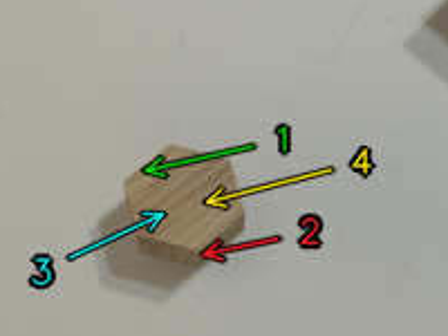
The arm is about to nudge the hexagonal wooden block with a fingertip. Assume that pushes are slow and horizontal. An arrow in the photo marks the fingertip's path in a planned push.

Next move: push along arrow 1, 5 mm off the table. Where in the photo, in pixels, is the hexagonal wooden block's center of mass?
(184, 205)

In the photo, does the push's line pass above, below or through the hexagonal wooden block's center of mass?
Above it

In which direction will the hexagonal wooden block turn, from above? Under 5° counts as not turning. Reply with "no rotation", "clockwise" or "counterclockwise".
counterclockwise
